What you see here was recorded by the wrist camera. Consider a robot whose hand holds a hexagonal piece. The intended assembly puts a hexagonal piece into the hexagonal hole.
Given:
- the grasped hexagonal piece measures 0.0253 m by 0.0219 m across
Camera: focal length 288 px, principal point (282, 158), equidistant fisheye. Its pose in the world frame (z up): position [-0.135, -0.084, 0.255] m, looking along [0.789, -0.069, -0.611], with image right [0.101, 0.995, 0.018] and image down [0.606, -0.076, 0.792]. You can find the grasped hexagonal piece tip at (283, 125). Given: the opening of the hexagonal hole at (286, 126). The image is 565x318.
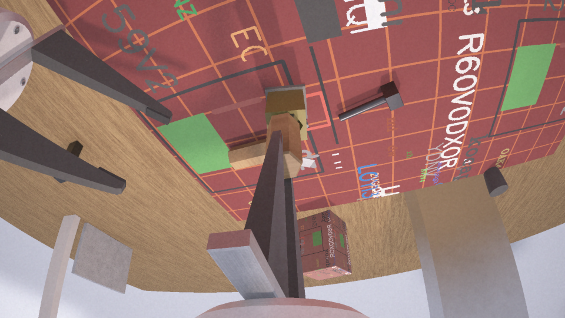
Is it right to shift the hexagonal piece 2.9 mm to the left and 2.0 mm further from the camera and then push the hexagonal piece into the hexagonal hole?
Not yet. That move goes the wrong way. Tilt the hexagonal piece's rear end 2° nearer to the camera, pivoting on its tip. Roll it 7° clockwise, as seen from its rear end. Shift the hexagonal piece 2.9 mm to the right and 2.0 mm further from the camera. Then guide it straight in.

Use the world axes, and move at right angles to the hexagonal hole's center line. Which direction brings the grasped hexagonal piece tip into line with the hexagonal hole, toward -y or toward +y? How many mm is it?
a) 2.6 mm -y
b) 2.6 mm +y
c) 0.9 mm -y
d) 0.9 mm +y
b

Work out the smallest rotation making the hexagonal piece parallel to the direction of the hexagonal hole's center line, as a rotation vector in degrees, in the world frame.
[0, -2, 0]

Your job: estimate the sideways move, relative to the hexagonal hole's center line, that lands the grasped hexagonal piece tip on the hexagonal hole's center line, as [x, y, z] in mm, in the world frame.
[2.2, 2.6, 0.6]
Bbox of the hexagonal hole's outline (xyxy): [271, 113, 302, 139]
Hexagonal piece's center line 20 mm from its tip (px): (283, 140)
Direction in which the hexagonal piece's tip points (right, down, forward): [0.00, -0.62, 0.79]
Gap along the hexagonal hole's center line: 1.9 mm
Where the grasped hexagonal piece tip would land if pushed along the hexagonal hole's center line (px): (283, 124)
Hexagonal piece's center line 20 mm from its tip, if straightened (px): (282, 139)
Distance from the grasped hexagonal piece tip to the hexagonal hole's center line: 3.5 mm
